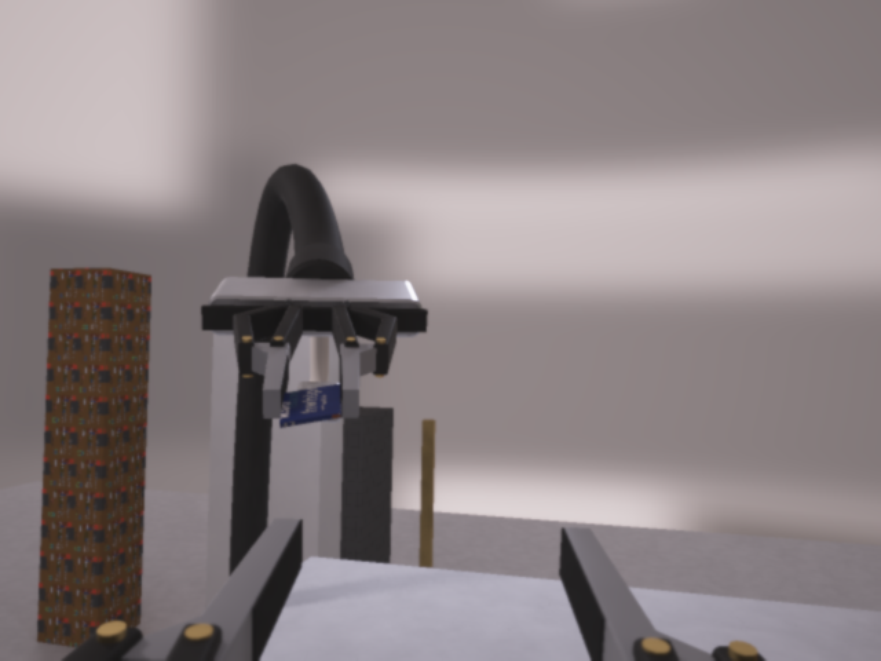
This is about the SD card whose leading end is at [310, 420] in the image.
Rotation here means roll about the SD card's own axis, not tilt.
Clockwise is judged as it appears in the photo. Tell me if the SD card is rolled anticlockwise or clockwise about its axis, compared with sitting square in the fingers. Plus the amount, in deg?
10° anticlockwise
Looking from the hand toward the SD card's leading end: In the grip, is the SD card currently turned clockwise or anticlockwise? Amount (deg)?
10° clockwise
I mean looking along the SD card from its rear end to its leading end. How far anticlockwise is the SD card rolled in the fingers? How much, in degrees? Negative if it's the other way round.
-10
